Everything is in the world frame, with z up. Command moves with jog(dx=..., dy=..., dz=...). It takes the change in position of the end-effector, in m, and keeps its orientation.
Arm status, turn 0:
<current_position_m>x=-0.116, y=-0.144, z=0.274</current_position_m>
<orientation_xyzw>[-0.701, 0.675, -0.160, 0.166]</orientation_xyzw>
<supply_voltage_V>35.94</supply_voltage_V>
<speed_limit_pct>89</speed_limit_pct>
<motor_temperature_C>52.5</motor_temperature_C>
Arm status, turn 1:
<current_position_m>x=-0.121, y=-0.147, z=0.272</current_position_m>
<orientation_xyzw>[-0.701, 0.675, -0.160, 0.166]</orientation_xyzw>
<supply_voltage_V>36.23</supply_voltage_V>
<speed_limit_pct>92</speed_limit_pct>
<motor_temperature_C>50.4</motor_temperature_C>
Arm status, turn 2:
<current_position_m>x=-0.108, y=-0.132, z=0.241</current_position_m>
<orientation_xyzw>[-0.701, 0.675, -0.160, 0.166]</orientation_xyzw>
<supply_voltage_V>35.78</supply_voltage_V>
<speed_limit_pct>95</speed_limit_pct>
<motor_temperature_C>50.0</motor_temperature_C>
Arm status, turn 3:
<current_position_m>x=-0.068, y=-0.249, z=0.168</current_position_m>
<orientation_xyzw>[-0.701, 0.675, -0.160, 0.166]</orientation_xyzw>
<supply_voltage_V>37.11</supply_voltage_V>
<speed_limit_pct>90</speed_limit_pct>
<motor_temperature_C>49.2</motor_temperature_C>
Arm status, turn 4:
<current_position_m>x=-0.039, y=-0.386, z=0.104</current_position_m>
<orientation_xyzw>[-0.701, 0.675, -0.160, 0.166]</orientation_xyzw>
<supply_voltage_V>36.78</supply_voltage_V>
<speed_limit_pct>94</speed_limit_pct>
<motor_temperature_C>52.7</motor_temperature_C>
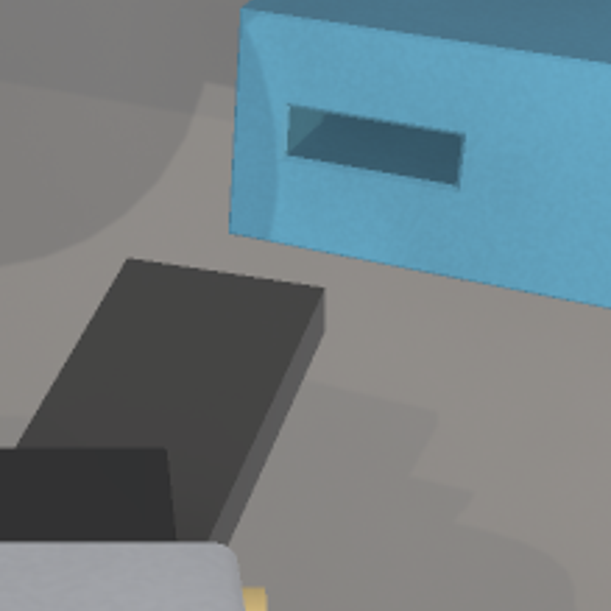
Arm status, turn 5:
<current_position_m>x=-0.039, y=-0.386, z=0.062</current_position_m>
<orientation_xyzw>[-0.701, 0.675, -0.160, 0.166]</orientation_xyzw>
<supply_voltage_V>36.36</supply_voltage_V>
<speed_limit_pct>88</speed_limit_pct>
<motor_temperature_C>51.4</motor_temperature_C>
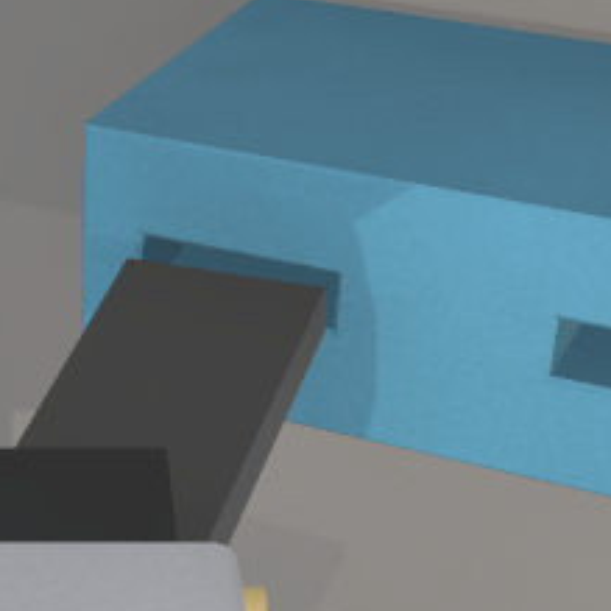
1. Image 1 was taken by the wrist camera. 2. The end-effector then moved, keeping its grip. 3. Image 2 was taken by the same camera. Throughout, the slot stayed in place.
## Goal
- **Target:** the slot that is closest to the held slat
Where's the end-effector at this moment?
x=-0.039, y=-0.386, z=0.062

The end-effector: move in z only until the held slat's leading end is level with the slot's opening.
jog(dx=0.000, dy=0.000, dz=-0.003)
